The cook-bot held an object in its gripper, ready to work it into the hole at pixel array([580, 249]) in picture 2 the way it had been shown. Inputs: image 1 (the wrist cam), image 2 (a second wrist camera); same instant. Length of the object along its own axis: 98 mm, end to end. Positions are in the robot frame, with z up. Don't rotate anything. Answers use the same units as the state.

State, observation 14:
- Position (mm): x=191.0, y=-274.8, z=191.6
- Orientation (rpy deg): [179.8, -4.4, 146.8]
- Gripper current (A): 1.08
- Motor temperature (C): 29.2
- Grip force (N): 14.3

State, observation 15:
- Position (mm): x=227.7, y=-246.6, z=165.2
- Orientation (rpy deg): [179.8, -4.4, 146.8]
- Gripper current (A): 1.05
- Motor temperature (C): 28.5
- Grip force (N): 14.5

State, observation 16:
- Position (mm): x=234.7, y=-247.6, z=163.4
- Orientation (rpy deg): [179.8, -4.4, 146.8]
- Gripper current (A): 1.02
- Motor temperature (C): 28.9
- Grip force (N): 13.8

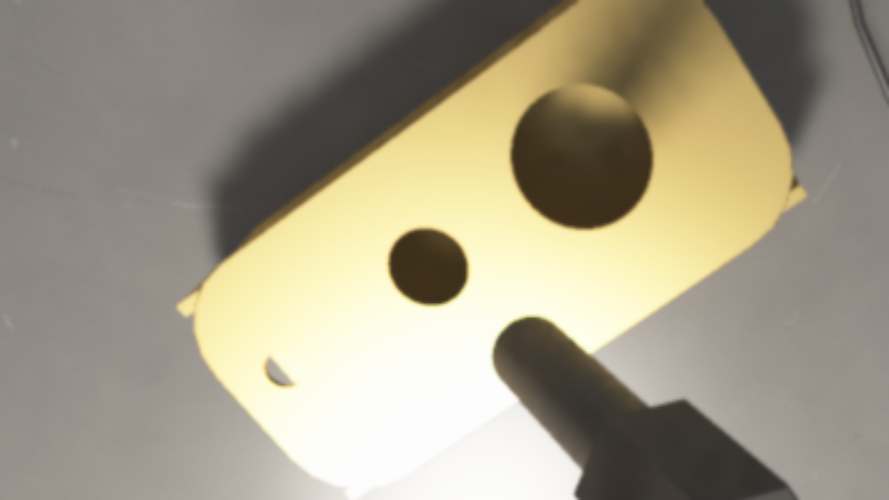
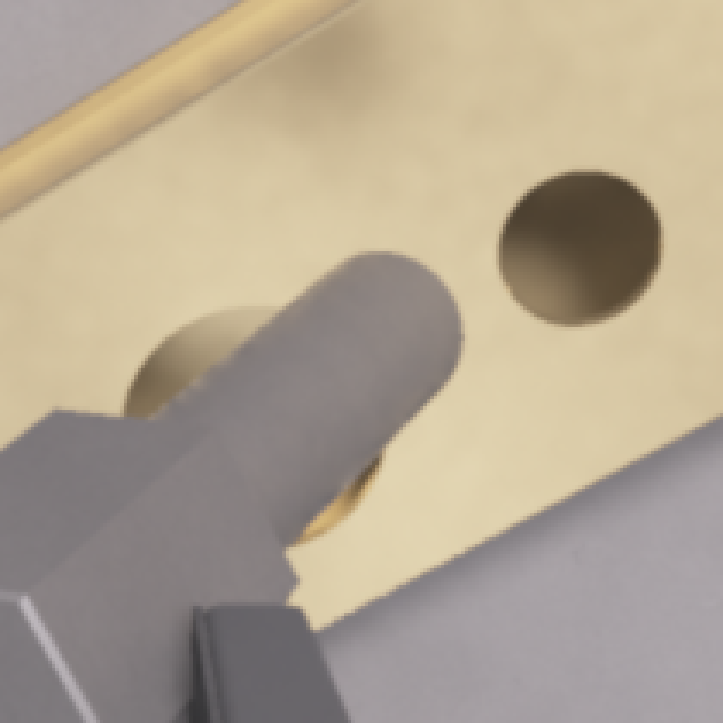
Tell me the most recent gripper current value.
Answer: 1.02 A
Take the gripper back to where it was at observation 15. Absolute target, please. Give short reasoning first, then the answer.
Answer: Now at x=234.7, y=-247.6, z=163.4
Move by x=-7.0, y=1.0, z=1.8
x: 234.7 - 7.0 = 227.7
y: -247.6 + 1.0 = -246.6
z: 163.4 + 1.8 = 165.2
Answer: x=227.7, y=-246.6, z=165.2
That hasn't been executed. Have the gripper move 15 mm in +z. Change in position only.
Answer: x=0.0, y=0.0, z=15.0
